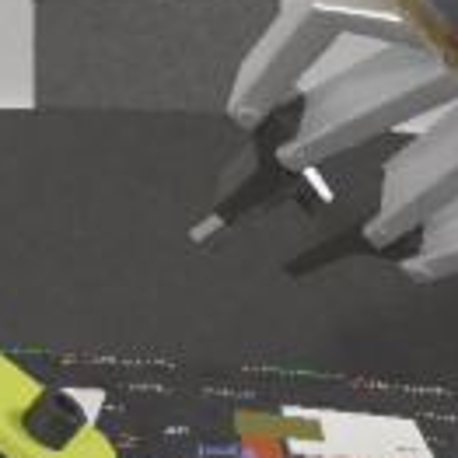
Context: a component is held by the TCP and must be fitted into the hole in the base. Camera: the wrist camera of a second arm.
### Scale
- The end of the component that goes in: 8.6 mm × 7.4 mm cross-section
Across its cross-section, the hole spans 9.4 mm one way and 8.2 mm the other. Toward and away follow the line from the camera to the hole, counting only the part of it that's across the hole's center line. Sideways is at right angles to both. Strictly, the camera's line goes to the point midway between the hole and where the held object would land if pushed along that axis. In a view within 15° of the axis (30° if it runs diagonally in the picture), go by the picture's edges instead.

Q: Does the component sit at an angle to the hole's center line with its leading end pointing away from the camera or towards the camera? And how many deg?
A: Unclear from this view: somewhere between 5.0° towards and 26.0° away. I'd look again from closer, or from another side.
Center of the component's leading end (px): (198,244)
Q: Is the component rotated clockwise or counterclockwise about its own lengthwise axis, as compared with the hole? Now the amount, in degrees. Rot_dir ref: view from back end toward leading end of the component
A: Unclear from this view: probably between 20.0° clockwise and 30.0° counterclockwise. I'd look again from closer, or from another side.
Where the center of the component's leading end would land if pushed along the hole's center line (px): (65,400)
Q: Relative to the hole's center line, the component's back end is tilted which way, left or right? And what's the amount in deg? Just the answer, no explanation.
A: Right, 12.4°
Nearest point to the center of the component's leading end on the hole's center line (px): (200,247)
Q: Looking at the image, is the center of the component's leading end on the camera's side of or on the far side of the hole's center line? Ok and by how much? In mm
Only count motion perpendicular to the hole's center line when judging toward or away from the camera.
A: Can't tell exactly from this view: somewhere between 5.0 mm to the camera's side and 7.0 mm to the far side. I'd look again from closer, or from another side.
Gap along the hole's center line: 59.6 mm
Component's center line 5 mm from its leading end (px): (213,233)
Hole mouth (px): (65,404)
